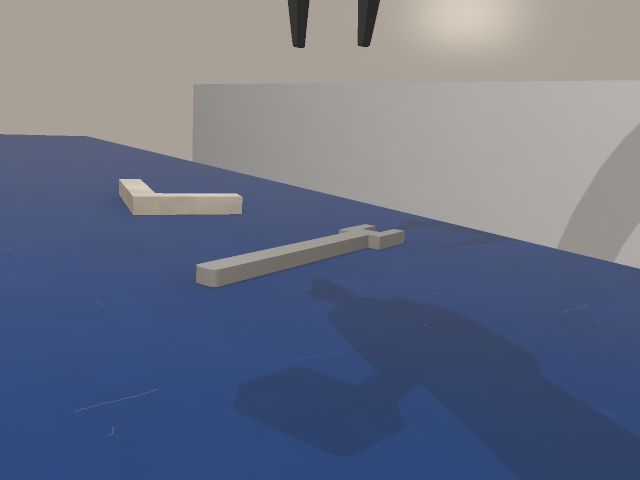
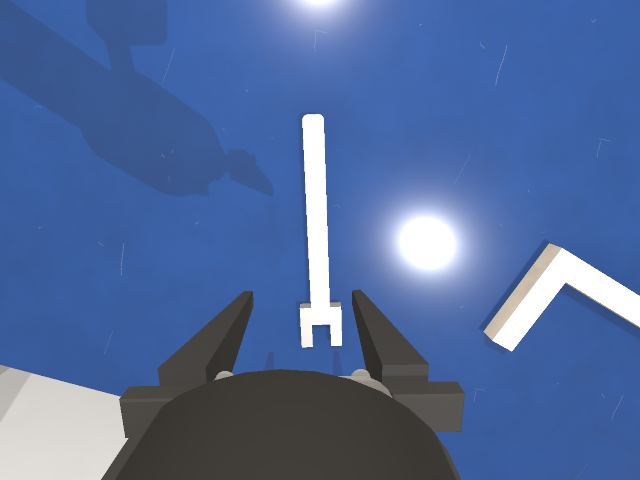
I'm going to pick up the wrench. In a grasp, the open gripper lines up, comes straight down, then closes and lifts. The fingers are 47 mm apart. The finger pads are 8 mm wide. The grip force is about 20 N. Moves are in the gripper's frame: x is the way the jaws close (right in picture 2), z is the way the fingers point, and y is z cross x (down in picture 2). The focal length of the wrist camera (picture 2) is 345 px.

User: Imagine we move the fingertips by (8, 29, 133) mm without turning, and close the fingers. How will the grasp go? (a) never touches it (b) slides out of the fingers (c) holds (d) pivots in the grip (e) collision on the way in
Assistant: c
